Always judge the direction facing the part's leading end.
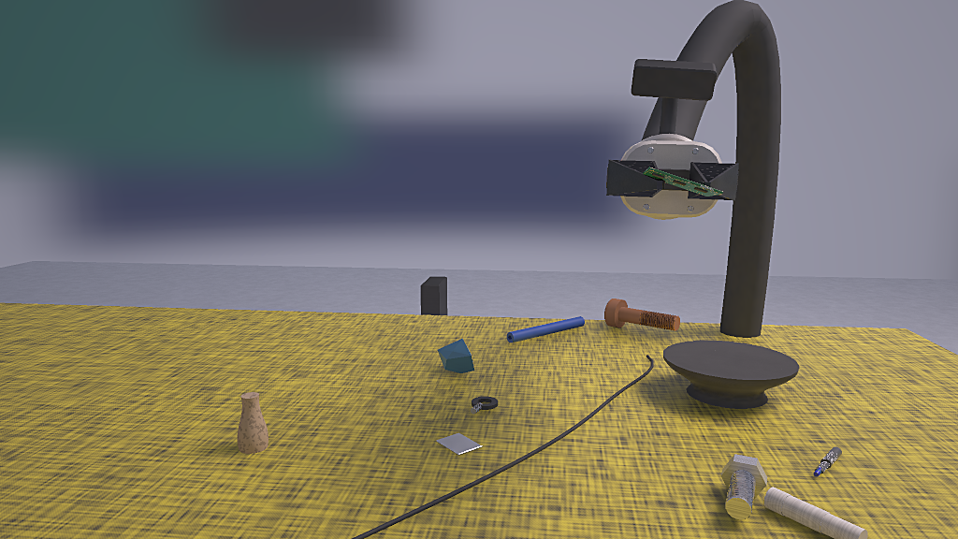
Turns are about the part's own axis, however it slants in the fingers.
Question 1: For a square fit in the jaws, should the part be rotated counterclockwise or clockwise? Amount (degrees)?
counterclockwise, 17 degrees
